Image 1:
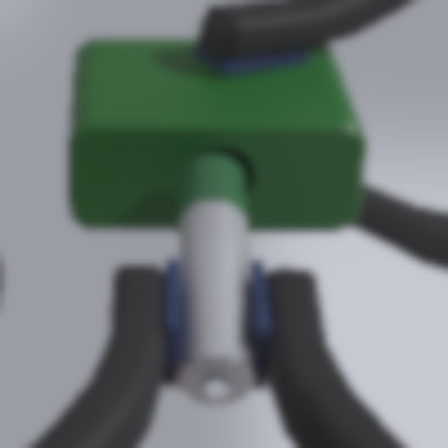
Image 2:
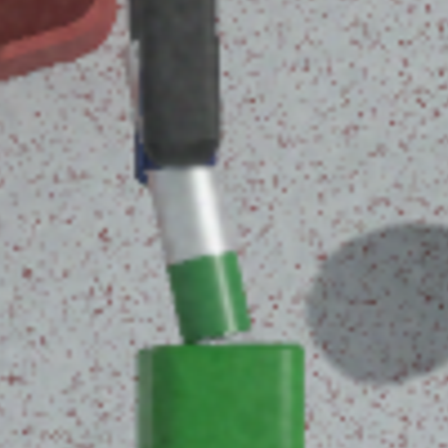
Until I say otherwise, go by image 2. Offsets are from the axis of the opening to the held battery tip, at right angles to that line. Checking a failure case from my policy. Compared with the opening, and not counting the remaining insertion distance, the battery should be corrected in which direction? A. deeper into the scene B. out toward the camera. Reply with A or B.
B
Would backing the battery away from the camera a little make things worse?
Yes
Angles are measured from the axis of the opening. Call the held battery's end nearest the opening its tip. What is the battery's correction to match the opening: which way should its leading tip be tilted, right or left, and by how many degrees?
Left, 11 degrees
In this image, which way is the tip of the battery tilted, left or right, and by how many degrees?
Right, 11 degrees
